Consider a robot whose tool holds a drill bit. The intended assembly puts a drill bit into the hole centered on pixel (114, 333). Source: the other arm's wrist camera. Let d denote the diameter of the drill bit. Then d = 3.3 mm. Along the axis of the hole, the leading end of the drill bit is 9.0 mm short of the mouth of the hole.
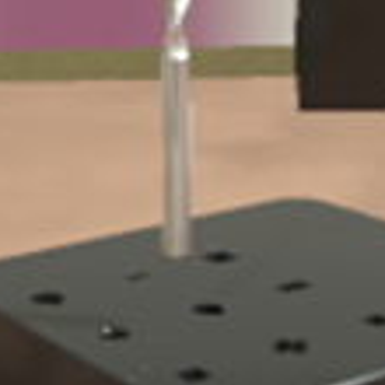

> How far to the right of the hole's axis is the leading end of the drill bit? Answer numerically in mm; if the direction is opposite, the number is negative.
7.5
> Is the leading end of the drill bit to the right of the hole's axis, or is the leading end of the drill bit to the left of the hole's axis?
right
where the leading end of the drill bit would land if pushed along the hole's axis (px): [177, 328]
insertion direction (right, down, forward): [0.01, 0.97, 0.24]
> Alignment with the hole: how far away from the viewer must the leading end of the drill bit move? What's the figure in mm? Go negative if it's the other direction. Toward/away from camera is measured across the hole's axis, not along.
-1.7
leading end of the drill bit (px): [177, 256]
